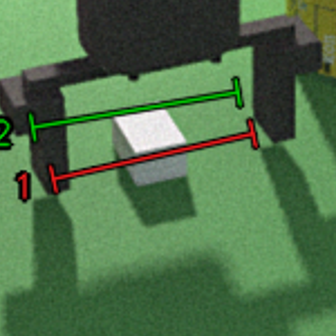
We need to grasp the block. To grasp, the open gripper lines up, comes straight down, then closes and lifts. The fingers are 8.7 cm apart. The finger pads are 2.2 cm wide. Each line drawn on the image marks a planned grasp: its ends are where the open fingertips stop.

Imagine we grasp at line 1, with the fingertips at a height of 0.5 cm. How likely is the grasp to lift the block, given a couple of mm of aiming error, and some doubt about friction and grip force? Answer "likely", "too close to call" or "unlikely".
likely
